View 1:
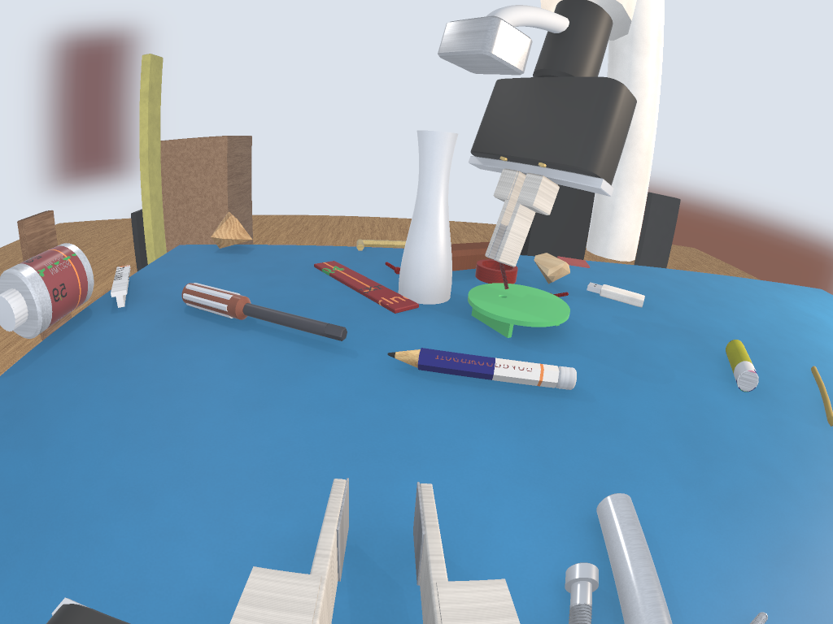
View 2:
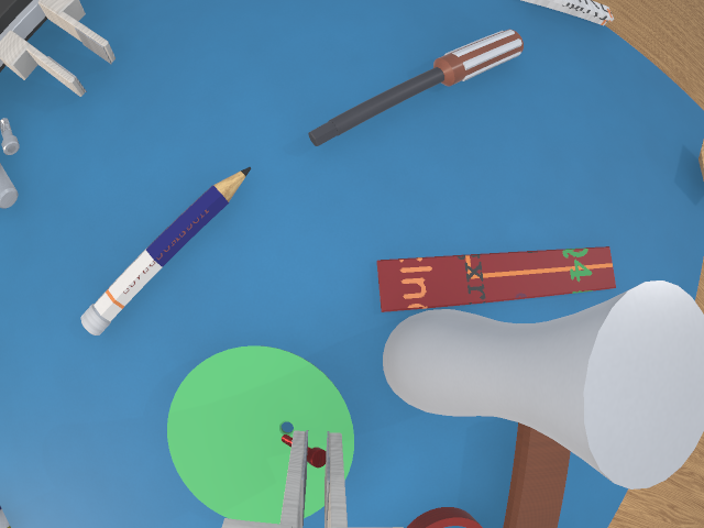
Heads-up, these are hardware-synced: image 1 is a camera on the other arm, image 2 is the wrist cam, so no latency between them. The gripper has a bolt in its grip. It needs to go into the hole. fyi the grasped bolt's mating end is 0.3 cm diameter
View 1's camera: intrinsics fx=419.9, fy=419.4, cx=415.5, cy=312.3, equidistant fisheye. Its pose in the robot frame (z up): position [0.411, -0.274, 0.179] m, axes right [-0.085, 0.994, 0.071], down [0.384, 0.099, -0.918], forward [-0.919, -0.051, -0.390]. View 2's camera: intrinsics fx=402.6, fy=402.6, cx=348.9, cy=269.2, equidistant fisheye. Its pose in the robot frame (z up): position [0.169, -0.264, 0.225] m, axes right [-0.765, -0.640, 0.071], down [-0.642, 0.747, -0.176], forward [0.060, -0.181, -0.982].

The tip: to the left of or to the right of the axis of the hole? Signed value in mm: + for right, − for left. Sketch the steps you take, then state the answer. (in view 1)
Tip at (506, 289), hole at (502, 296)
Gap along the axis ≈ 4.8 mm
Pushed straight in, it lands at (505, 295)
Its miss has a component of 2.9 px right
Scale that way ≈ 1.54 px/mm
Offset = 2.9 / 1.54 = 1.9 mm
Answer: 1.9

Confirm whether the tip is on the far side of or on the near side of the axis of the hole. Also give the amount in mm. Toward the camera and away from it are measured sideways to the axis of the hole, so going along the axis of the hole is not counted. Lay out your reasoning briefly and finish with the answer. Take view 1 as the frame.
View 1: tip at (506, 289), hole at (502, 296)
View 2: tip at (285, 438), hole at (287, 428)
Let g be the gap along the axis, d the offset away from view 1's camera, and s the offset to the right in view 1
s ≈ 1.9 mm
In view 1 it looks 5.1 mm out along the axis: 0.94 g + 0.33 d = 5.1
In view 2 it looks 0.6 mm across the axis (right is positive): 0.88 d - 0.48 s = 0.6
Solving: g = 4.8 mm, d = 1.7 mm
Answer: 1.7 mm to the far side

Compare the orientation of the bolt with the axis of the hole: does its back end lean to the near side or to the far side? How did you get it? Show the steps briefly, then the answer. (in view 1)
If it were straight, the bolt would be seen about 72° from end-on
It's seen about 95° from end-on
Its back end leans 95 - 72 = 23° to the far side, so its tip points to the near side
Answer: far side

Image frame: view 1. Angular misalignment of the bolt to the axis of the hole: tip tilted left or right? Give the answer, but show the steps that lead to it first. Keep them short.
Tip at (506, 289)
10 mm back along its center line: (503, 273)
If it were straight, that would be at (509, 274)
The difference has a component of 5.5 px left
At about 1.56 px/mm, that's 5.5 / 1.56 = 3.5 mm
Its back end leans asin(3.5 / 10) = 20° that way, so its tip points right
Answer: right

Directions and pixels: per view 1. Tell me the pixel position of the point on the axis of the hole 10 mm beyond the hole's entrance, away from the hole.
(505, 281)

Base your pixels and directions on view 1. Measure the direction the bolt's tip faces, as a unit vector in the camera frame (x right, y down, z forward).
[0.19, 0.98, -0.07]

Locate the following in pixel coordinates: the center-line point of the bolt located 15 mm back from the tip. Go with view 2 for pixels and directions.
(307, 451)

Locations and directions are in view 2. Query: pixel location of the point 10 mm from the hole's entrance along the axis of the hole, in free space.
(284, 434)

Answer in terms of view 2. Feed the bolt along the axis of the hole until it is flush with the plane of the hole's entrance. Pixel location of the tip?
(286, 435)

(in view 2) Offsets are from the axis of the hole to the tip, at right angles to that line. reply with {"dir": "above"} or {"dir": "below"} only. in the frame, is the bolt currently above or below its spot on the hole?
{"dir": "below"}

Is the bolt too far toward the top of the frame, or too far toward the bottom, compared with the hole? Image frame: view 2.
Too far toward the bottom
